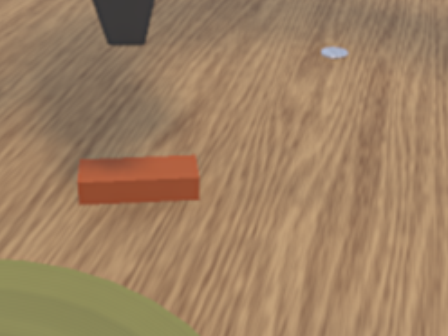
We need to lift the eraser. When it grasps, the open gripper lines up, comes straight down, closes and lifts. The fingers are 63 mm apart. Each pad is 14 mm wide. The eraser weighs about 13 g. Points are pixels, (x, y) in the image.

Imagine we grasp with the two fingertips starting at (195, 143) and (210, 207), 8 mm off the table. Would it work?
Yes.
